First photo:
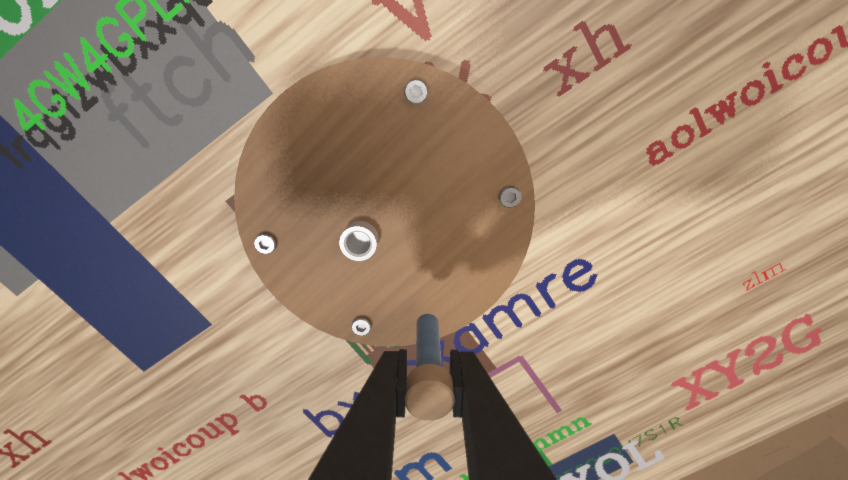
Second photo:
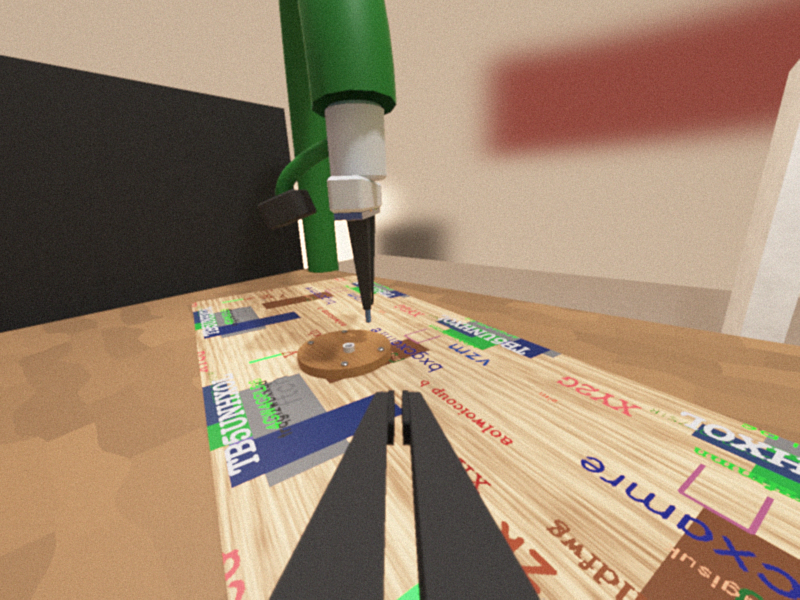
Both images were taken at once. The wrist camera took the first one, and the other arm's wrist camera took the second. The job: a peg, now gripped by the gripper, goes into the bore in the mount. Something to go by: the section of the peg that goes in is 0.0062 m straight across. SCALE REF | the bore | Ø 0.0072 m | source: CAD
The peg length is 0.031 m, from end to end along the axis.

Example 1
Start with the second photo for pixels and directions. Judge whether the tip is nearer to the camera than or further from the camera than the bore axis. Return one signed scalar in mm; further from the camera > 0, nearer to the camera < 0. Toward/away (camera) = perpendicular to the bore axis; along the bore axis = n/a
+17.0
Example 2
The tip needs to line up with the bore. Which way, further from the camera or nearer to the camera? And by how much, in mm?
17.0 mm nearer
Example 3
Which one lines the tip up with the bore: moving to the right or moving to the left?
left
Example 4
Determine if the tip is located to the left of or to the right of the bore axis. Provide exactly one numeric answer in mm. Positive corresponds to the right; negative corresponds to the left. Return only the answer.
+21.3
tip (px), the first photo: [427, 323]
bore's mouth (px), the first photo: [357, 243]
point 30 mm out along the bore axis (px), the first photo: [338, 289]
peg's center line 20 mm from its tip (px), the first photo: [428, 369]
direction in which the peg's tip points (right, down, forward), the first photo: [-0.02, -0.34, 0.94]
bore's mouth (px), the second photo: [348, 345]
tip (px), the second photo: [368, 321]
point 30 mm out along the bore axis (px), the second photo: [345, 316]
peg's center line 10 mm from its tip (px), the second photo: [367, 312]
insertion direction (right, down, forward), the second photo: [0.04, 0.96, 0.29]
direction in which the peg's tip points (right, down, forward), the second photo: [0.04, 0.96, 0.29]
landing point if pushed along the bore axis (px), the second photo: [369, 336]
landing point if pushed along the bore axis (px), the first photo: [426, 296]
